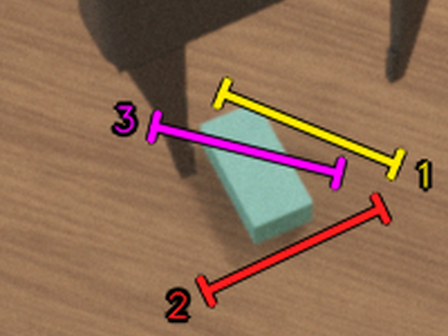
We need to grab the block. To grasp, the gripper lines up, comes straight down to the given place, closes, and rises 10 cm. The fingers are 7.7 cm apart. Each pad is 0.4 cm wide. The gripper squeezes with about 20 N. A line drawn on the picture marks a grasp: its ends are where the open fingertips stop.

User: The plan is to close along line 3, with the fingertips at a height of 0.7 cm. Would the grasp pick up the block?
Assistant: Yes.
